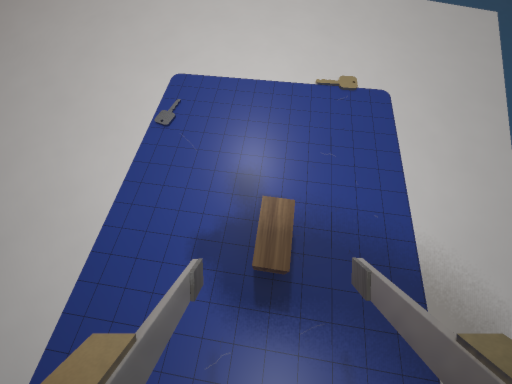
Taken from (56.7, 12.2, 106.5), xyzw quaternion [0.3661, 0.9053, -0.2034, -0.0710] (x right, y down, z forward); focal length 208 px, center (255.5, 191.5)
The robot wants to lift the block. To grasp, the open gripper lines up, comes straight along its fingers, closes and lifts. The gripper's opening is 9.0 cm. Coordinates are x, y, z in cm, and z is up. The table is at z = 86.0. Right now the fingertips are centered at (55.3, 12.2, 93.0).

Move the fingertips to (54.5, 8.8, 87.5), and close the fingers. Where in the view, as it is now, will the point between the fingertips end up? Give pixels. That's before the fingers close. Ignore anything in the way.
(252, 240)

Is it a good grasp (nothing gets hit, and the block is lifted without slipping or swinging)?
Yes
